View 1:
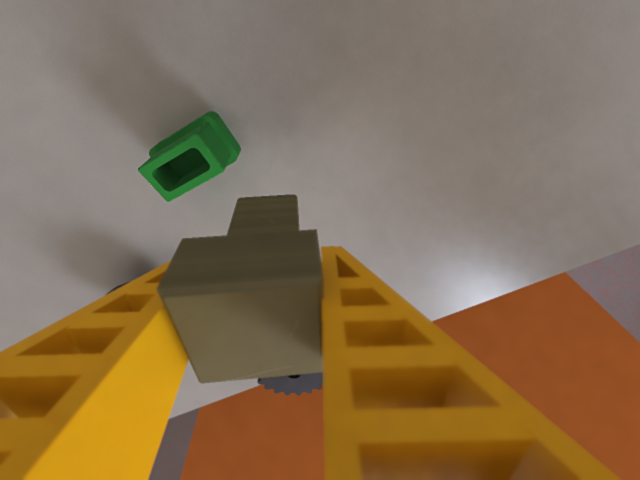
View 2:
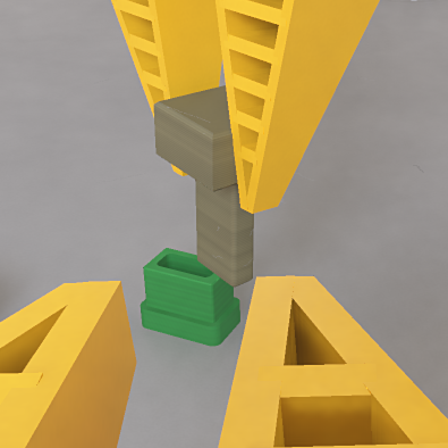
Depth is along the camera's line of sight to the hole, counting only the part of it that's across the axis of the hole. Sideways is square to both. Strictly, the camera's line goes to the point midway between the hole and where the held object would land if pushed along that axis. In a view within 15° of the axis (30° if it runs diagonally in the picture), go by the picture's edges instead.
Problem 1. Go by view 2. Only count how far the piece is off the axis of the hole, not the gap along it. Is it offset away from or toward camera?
Toward
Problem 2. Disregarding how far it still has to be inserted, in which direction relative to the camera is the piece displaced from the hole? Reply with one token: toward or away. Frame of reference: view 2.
toward
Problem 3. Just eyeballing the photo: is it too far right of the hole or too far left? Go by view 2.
It's too far right.
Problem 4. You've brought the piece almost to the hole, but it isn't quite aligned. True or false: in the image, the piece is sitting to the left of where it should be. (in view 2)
False
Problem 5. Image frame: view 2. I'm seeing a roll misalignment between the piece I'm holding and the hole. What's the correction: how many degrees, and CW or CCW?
26° CCW
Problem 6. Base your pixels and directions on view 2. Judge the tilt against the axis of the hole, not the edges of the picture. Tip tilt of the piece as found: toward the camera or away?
As found, the tip is tilted 2° away from the camera.
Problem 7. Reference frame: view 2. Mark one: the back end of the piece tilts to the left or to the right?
right
